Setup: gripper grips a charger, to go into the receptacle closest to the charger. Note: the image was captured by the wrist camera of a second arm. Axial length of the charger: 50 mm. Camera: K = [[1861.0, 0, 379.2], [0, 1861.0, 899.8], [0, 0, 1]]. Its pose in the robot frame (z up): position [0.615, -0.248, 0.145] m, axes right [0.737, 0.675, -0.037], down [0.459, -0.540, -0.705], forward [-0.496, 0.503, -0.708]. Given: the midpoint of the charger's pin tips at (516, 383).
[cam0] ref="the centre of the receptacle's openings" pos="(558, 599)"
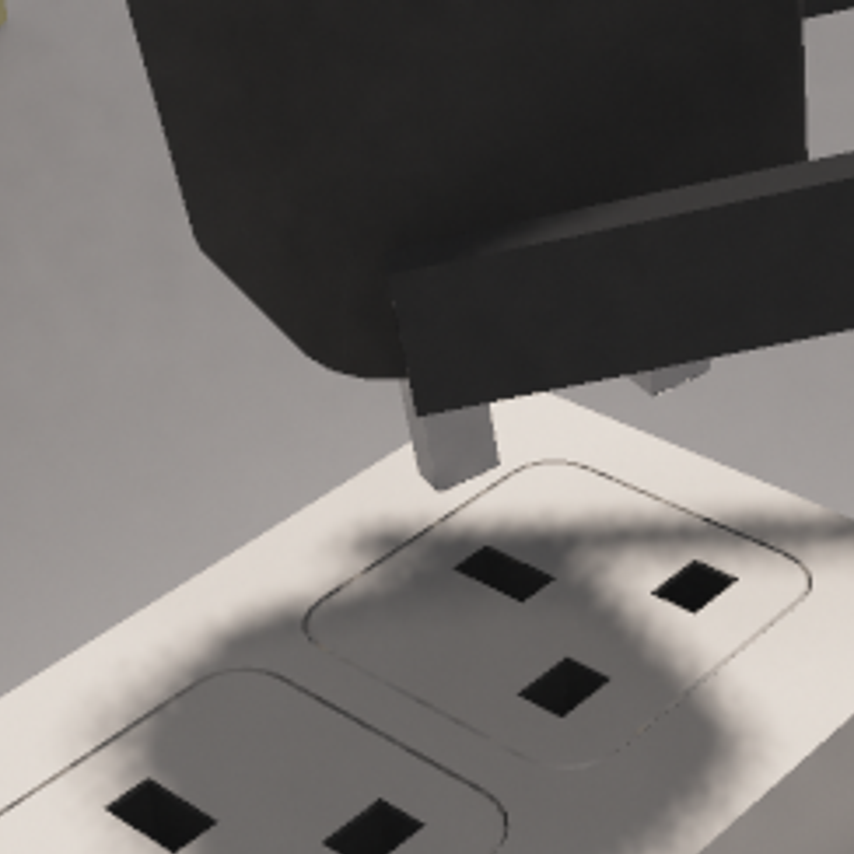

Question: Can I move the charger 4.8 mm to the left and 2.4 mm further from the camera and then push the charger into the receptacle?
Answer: No. That move goes the wrong way. Swing the charger's back end 9° to the right and 2° further from the camera, pivoting on its tip. Roll it 22° anticlockwise, as seen from its back end. Shift the charger 4.8 mm to the right and 2.4 mm further from the camera. Then guide it straight in.

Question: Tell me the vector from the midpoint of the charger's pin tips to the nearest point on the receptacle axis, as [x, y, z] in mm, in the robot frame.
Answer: [2.2, 4.9, 0.0]

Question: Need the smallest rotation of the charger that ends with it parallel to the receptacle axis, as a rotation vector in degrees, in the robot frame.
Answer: [-7, 6, 0]

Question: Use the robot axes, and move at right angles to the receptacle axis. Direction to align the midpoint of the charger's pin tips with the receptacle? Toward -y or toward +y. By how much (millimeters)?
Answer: +y, 4.9 mm
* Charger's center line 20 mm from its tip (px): (483, 181)
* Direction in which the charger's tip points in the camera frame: [0.20, 0.68, 0.71]
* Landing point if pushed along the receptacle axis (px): (512, 613)
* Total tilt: 9°
